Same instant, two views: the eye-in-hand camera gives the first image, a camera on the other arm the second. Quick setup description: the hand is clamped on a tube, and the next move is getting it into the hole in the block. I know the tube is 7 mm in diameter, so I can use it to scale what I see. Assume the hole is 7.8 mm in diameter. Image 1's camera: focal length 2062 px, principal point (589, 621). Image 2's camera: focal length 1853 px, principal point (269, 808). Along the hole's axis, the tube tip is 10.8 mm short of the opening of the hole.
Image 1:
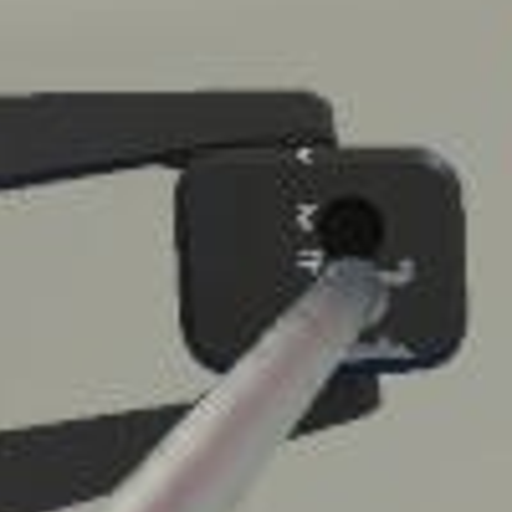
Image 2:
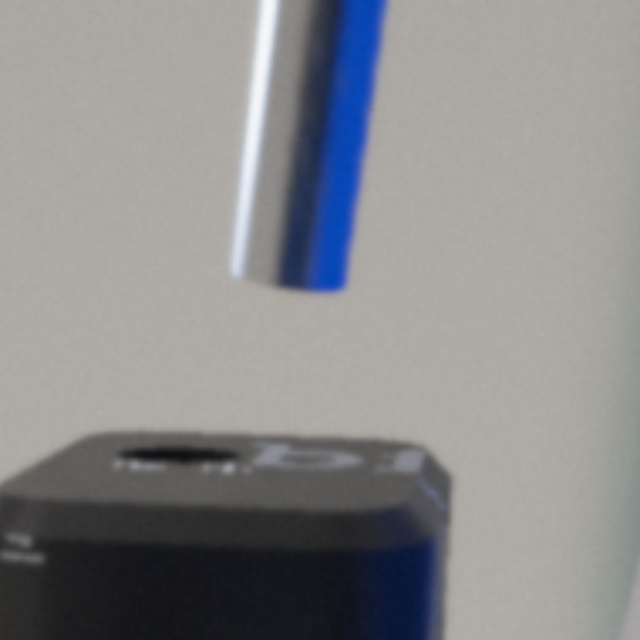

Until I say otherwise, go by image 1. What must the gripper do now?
Tilt the tube's tail end 8° to the right and 8° toward the top of the picture, pivoting on its leading end. Move the tube 6.7 mm toward the top of the picture. Then slide it straight in.
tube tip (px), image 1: (351, 289)
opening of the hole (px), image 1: (351, 229)
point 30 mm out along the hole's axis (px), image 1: (356, 224)
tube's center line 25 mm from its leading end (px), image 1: (321, 326)
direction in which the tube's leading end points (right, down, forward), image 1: [0.01, -0.30, 0.95]
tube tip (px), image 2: (289, 278)
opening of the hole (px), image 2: (179, 455)
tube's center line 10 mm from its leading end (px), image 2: (313, 102)
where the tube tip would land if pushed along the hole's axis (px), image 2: (286, 459)
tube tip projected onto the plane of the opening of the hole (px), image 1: (350, 288)
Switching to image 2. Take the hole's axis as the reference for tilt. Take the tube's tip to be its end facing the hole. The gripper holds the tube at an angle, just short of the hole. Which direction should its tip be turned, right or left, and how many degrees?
Right, 6 degrees
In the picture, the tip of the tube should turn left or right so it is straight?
right
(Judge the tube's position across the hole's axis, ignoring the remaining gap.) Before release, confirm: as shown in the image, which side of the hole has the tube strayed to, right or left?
Right
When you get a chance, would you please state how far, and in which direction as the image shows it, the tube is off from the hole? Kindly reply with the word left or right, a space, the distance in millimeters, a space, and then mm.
right 6.6 mm
